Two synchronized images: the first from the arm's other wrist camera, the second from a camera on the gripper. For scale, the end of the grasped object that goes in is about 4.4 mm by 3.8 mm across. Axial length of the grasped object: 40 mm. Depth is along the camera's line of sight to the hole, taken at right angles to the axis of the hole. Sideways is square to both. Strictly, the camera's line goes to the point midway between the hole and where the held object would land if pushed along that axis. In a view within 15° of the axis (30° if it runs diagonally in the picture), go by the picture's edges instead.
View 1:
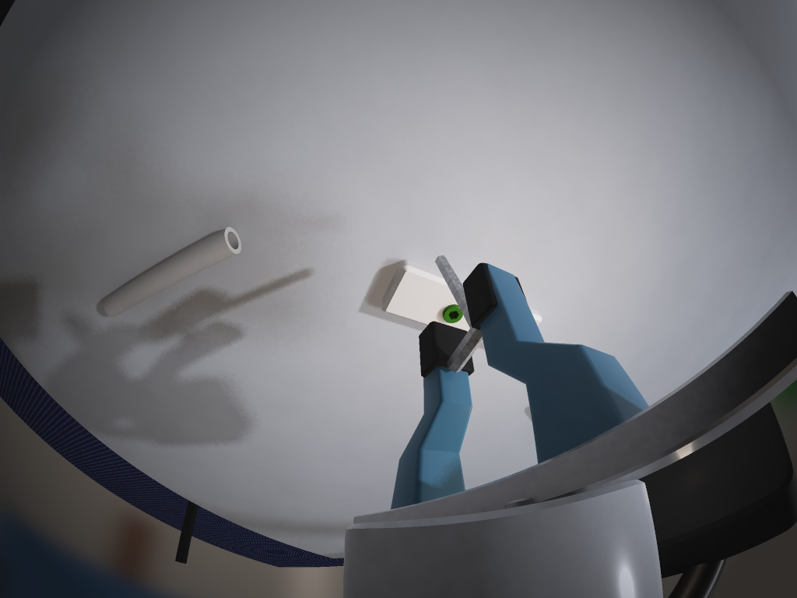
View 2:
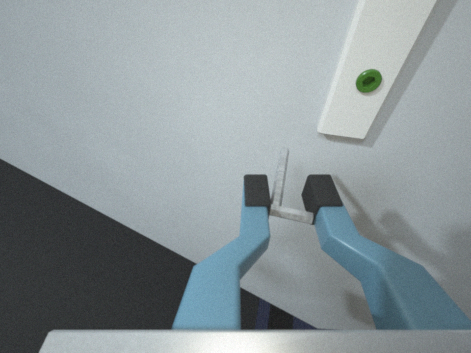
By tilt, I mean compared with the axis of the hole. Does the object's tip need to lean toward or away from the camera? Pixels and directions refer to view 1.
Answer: It needs to lean away from the camera.
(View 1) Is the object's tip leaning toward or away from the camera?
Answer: It's leaning toward the camera.
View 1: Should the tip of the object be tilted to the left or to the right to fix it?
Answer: The tip should be tilted to the right.
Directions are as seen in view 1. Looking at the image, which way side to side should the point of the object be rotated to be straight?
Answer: Right
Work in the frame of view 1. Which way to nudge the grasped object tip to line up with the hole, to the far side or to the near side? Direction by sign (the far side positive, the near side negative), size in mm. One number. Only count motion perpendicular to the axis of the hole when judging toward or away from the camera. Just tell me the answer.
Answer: 41
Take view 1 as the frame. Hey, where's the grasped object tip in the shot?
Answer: (440, 260)
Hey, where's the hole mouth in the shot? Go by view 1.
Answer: (453, 315)
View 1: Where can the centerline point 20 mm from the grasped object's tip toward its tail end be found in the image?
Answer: (458, 290)
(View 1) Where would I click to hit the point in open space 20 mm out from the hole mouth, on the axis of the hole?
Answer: (464, 343)
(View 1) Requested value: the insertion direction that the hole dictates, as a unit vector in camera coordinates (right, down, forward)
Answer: [-0.08, -0.54, 0.84]
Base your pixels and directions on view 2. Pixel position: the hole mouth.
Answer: (368, 82)
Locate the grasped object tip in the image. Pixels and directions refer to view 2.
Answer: (284, 150)
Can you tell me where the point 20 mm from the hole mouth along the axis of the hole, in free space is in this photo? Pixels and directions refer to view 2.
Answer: (377, 105)
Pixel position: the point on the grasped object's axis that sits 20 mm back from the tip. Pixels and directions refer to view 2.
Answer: (280, 177)
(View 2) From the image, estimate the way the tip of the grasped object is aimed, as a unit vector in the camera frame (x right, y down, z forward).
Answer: [0.26, -0.67, 0.70]
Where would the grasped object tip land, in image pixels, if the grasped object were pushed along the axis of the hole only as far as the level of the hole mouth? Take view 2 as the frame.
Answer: (288, 127)
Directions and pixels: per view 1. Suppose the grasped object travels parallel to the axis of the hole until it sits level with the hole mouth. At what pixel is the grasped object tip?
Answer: (430, 238)
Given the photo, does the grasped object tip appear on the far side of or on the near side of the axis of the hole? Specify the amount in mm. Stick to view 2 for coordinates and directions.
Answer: 17 mm to the far side
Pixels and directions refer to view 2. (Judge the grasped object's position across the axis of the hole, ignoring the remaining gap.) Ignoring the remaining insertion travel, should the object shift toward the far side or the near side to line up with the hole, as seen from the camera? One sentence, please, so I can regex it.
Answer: It should shift toward the near side.
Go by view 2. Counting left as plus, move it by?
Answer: -37 mm
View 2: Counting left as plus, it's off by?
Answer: 37 mm
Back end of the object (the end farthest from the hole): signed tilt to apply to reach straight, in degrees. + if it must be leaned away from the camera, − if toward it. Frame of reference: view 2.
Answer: 3°
